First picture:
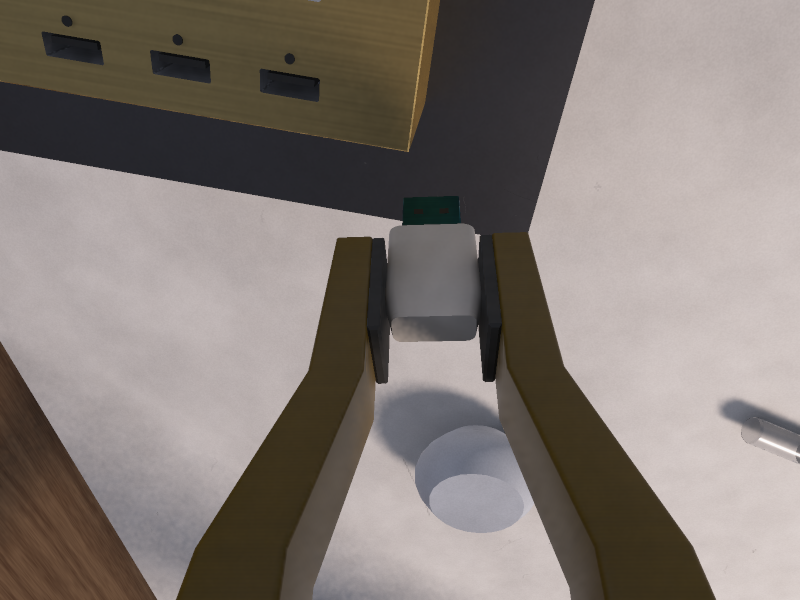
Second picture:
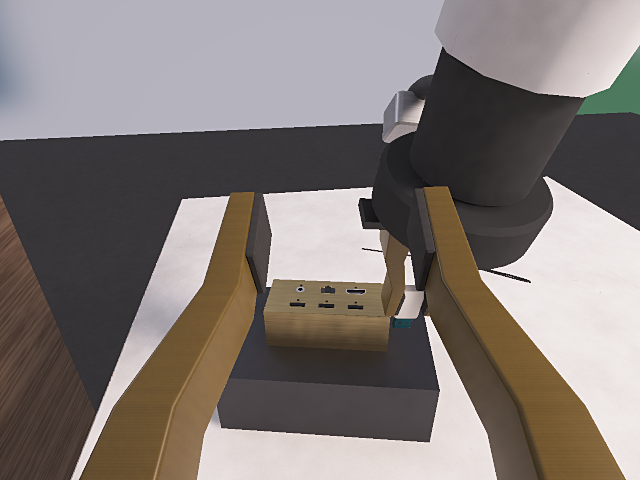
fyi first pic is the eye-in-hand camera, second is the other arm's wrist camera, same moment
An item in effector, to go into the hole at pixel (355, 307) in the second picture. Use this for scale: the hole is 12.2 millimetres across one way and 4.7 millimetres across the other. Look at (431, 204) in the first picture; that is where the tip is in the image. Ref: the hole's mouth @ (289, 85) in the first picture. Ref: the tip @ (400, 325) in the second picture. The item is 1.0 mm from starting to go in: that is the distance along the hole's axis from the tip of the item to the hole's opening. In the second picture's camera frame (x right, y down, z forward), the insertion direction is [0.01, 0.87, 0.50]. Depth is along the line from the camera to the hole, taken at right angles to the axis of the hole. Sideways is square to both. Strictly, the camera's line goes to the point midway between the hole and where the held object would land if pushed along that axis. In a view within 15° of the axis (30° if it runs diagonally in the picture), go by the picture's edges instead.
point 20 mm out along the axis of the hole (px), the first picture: (256, 117)
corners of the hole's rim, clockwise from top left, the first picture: (259, 68), (319, 78), (319, 102), (260, 92)
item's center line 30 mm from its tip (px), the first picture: (433, 298)
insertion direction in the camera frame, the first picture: [0.12, -0.58, 0.81]
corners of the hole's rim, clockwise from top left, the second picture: (347, 304), (363, 305), (363, 309), (347, 308)
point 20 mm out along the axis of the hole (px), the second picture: (356, 285)
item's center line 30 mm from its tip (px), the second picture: (410, 296)
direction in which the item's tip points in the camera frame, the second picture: [-0.10, 0.79, 0.61]
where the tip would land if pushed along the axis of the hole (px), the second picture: (400, 327)
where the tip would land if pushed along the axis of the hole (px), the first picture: (431, 202)

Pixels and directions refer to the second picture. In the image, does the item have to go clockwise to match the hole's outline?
Yes.

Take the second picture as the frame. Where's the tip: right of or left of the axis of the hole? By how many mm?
right, 33.6 mm

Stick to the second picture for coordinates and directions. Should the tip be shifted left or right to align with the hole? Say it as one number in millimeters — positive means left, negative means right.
+33.6

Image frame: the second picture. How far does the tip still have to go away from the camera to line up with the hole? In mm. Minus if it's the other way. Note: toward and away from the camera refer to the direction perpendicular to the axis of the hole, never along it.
+17.1

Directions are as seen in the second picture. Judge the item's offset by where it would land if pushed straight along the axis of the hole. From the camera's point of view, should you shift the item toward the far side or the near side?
The far side

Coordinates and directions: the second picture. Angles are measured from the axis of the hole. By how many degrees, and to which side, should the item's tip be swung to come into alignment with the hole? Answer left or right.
8 degrees, right

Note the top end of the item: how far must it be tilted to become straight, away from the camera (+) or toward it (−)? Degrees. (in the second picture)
7°
